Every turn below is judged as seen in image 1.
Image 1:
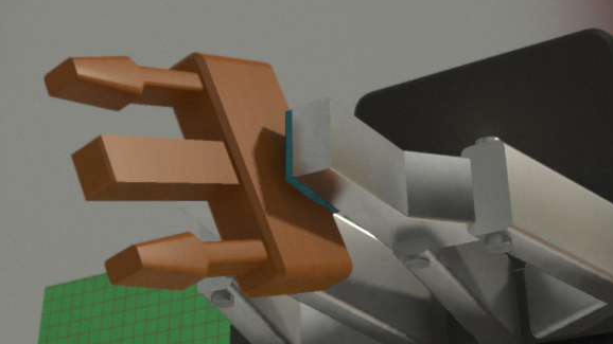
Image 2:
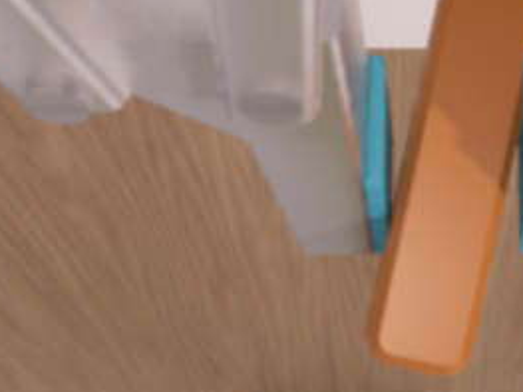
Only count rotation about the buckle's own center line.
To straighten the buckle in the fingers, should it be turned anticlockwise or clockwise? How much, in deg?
12° clockwise
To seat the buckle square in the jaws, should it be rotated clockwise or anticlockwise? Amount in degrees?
12° clockwise
